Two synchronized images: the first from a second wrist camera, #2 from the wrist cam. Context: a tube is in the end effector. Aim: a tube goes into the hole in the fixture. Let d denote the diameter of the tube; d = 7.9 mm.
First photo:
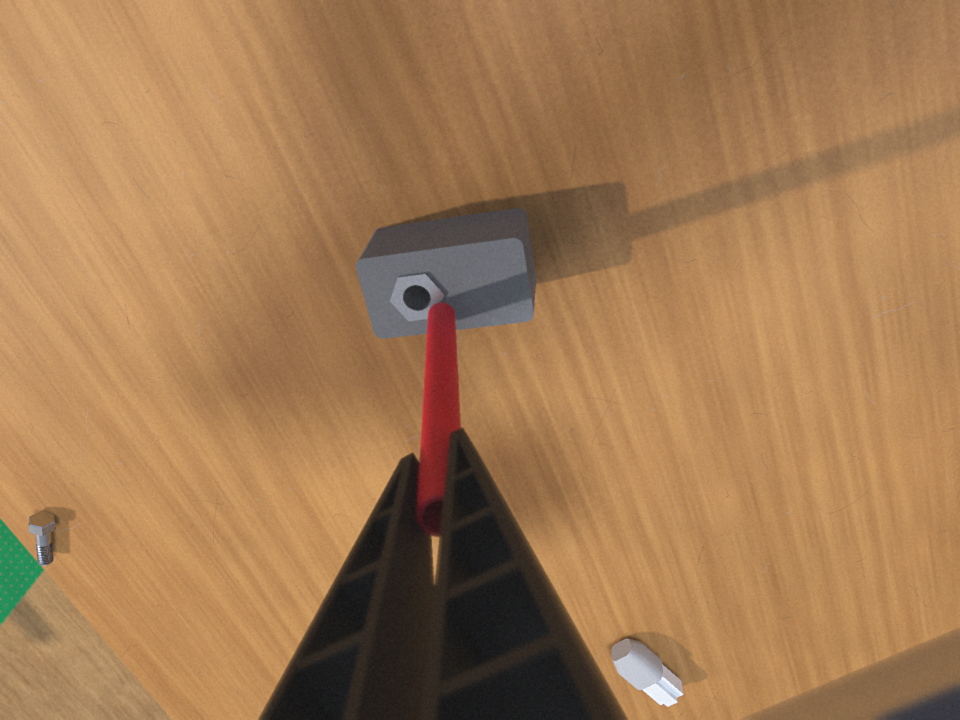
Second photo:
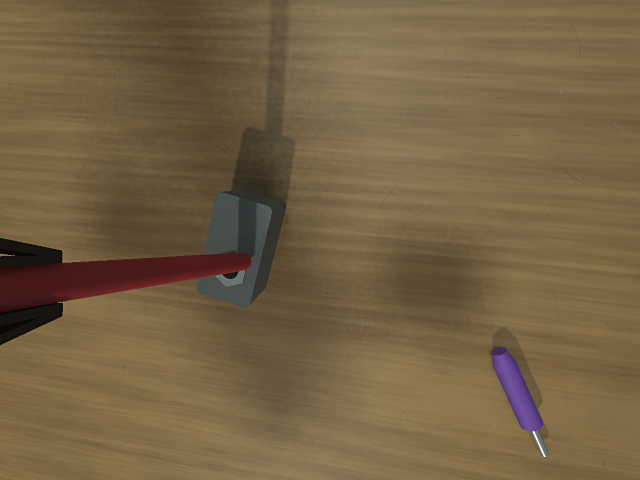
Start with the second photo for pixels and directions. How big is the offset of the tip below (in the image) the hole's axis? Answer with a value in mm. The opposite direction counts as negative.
-5
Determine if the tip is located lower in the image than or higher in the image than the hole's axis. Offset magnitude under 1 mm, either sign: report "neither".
higher
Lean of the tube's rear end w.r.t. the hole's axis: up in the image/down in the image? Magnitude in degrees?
up, 10.8 degrees
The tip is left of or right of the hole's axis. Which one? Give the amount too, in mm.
right, 7 mm
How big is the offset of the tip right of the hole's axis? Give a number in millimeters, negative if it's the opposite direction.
7
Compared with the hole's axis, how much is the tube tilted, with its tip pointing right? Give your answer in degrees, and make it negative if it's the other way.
4.6
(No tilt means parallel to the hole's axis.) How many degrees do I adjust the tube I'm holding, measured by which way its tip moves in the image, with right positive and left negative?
-4.6°
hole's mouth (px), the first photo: (416, 298)
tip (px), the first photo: (441, 315)
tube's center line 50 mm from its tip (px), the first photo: (441, 383)
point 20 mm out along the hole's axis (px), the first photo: (404, 330)
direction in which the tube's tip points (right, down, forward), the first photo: [-0.03, -0.37, 0.93]
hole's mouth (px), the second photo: (229, 270)
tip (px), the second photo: (242, 261)
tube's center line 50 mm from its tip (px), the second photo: (168, 269)
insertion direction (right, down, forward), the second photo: [0.15, -0.18, 0.97]
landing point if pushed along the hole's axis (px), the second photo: (244, 260)
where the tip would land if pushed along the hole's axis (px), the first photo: (442, 312)
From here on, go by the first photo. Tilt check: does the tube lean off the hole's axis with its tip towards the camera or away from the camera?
away
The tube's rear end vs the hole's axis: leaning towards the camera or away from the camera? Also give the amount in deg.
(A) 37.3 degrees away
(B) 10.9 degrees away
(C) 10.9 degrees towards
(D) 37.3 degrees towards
C
